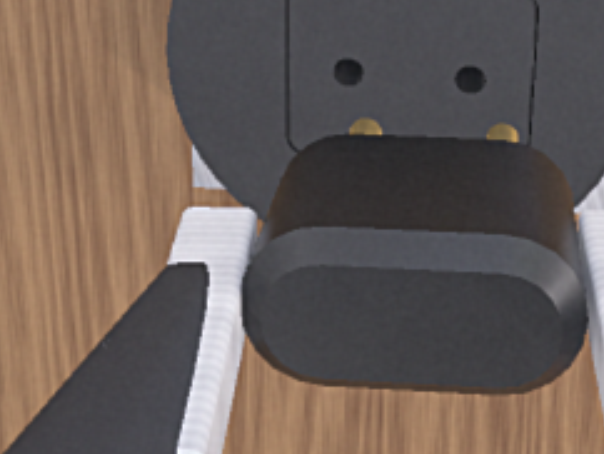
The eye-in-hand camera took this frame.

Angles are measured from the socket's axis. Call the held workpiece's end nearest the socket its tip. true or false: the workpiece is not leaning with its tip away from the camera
false

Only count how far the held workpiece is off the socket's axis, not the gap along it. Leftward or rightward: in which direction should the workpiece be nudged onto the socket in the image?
Leftward

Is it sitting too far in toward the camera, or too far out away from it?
Too far in toward the camera

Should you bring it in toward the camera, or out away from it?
Out away from it

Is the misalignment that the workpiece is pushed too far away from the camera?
No
